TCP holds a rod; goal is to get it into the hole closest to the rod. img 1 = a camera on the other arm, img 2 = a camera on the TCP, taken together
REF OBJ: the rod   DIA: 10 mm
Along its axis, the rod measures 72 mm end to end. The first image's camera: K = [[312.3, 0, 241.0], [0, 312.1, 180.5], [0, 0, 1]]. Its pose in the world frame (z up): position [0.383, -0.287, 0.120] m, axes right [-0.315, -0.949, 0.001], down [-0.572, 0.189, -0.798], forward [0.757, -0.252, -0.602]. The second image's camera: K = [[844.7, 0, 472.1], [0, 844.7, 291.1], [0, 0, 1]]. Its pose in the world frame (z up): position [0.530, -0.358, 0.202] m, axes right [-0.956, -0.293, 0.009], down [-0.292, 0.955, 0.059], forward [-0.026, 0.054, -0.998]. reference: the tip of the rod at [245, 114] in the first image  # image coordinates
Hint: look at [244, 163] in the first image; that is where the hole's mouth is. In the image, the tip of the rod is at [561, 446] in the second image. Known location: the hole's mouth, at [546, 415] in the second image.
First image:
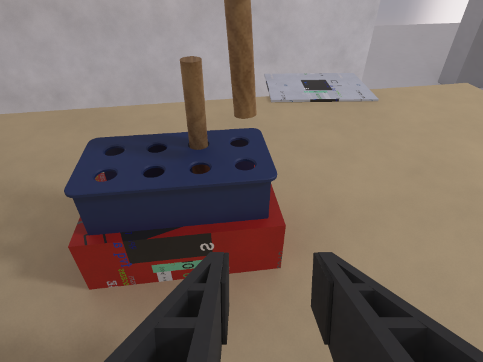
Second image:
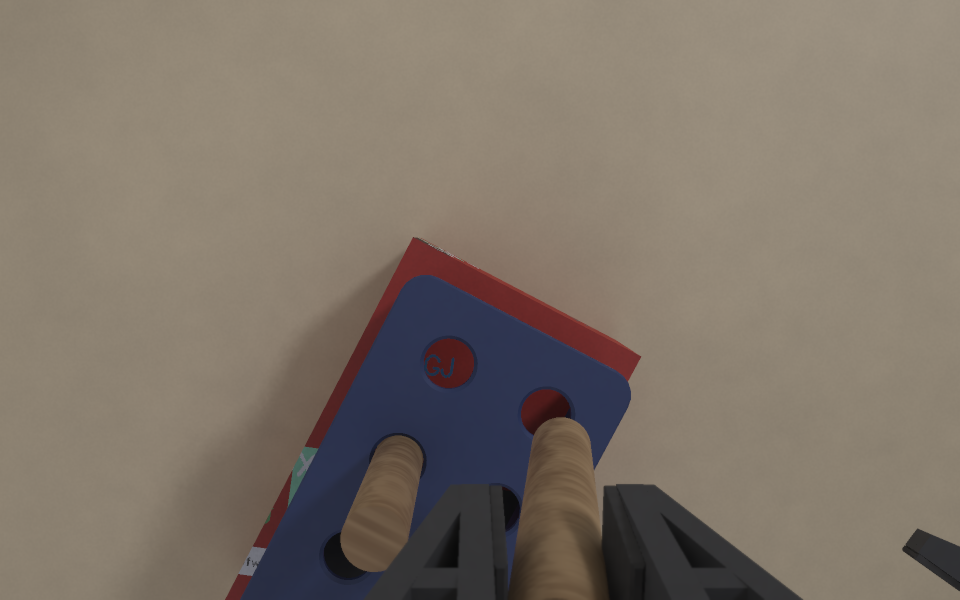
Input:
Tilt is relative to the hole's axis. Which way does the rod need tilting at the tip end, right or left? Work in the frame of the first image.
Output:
Left

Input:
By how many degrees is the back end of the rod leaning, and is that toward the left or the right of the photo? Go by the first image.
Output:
4°, toward the left.

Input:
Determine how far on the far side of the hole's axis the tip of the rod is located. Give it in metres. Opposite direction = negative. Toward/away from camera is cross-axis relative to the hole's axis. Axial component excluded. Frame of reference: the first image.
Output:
0.0000

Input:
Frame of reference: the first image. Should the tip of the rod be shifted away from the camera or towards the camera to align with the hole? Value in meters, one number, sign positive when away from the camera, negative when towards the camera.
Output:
0.0000

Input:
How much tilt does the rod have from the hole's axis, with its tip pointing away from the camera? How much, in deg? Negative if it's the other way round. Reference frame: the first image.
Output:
-5

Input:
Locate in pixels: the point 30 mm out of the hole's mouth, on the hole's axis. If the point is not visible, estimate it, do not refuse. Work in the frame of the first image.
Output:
[245, 106]

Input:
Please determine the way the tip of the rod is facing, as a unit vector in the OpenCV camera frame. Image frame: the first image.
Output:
[0.07, 0.85, 0.53]

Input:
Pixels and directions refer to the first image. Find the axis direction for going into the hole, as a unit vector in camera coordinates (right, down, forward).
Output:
[0.00, 0.80, 0.60]

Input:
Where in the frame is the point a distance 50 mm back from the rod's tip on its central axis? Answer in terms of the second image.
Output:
[559, 557]

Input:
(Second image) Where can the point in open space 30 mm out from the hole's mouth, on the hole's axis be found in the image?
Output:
[563, 452]

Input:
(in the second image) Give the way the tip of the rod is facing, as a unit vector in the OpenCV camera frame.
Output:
[0.11, -0.07, 0.99]

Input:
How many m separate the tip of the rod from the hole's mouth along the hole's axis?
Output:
0.0262 m

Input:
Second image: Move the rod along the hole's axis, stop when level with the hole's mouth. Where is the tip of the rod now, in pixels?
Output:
[546, 414]

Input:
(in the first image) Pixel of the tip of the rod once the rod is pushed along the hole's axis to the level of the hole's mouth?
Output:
[244, 163]
